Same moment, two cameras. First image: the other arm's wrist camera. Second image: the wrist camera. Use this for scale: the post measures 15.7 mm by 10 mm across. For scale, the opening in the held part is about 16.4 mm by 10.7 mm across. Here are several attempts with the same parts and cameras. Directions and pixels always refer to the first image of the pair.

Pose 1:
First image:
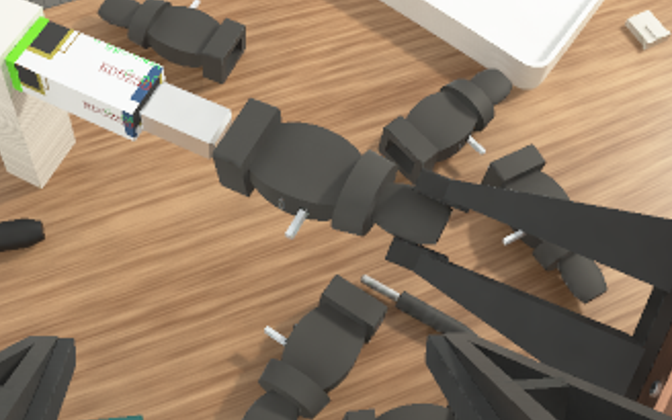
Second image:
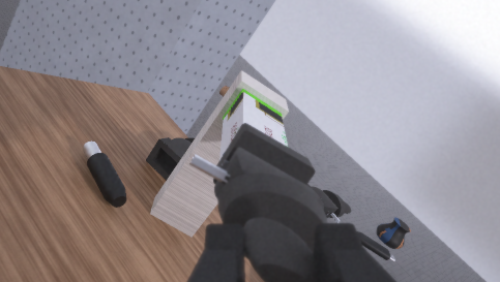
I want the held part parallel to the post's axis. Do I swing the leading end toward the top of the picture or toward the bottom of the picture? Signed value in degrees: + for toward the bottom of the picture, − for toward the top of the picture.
-1

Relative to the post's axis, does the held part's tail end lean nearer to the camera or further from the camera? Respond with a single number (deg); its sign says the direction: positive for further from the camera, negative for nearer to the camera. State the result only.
-9

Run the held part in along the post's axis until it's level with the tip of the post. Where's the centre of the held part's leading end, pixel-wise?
x=211, y=131

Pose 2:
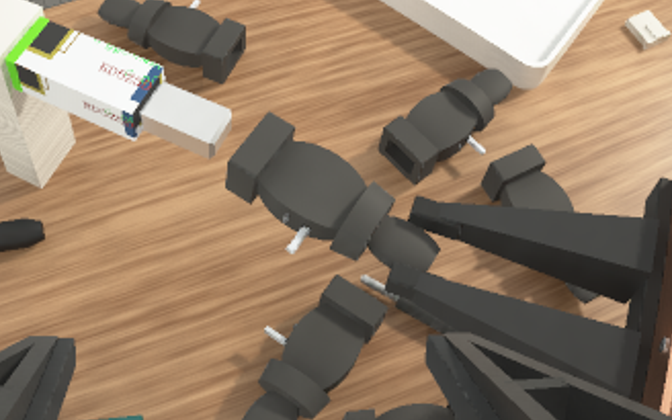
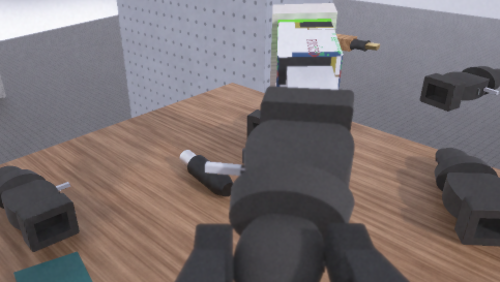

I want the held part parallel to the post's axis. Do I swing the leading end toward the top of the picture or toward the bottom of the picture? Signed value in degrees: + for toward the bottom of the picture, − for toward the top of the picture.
8

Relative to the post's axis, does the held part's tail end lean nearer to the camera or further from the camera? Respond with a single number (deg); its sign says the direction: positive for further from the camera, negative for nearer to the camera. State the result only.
-1

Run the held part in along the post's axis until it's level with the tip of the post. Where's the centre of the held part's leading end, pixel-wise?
x=220, y=138

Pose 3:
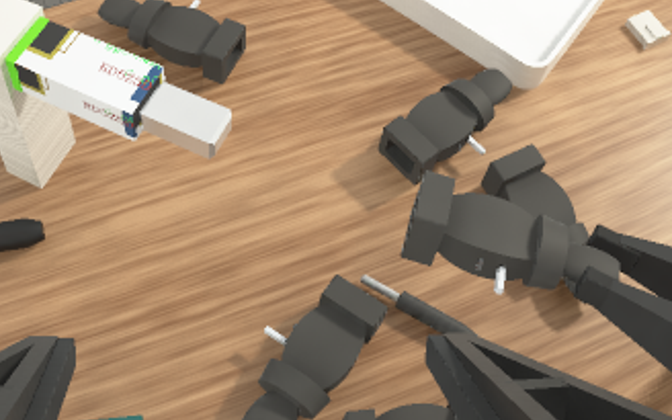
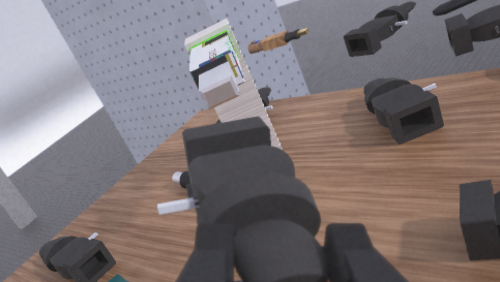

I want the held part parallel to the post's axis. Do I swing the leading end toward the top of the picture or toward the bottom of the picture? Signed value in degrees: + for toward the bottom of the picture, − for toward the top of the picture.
-7

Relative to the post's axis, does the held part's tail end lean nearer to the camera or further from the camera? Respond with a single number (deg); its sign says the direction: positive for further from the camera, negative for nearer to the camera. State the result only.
4

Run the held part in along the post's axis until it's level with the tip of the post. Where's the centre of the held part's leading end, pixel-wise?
x=223, y=131

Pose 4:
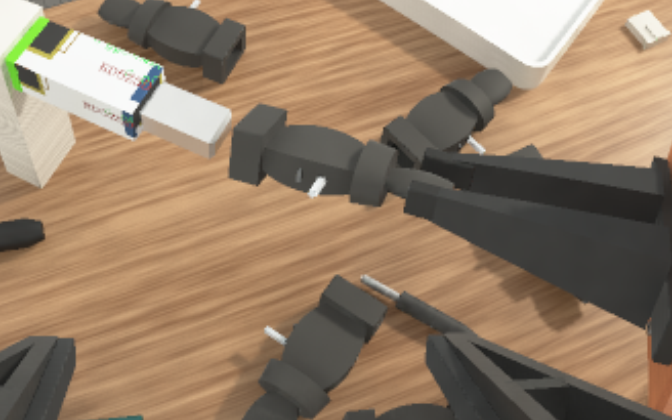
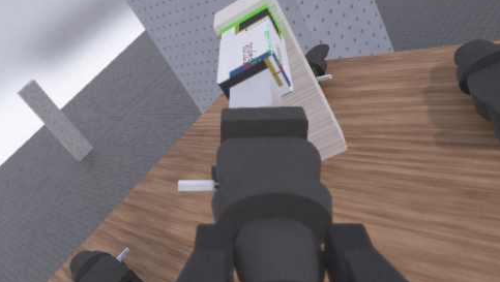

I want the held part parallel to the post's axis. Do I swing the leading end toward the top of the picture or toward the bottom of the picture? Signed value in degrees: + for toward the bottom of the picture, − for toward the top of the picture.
-8

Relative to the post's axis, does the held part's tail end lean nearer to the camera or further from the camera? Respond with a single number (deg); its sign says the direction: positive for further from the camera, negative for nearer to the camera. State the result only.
-3

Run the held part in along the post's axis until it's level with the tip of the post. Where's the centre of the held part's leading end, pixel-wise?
x=225, y=131

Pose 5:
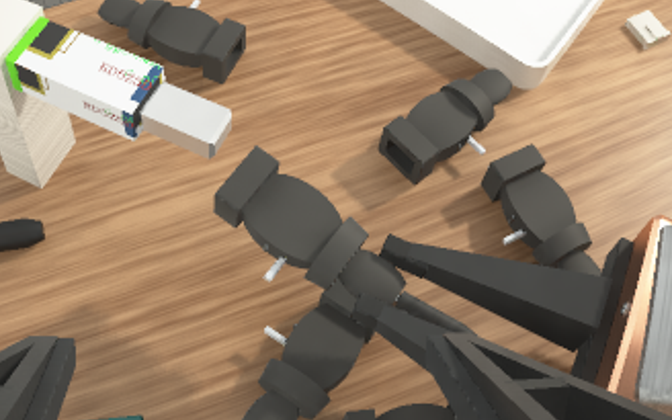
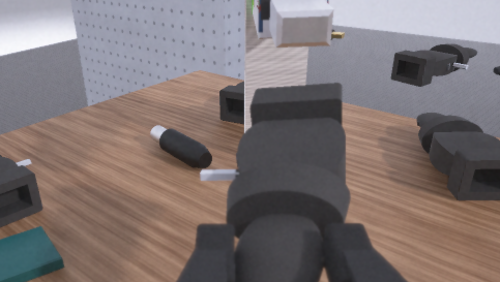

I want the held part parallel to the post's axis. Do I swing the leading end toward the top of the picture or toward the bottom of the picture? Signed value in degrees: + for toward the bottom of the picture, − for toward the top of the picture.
12

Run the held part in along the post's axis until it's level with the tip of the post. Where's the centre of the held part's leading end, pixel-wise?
x=222, y=173
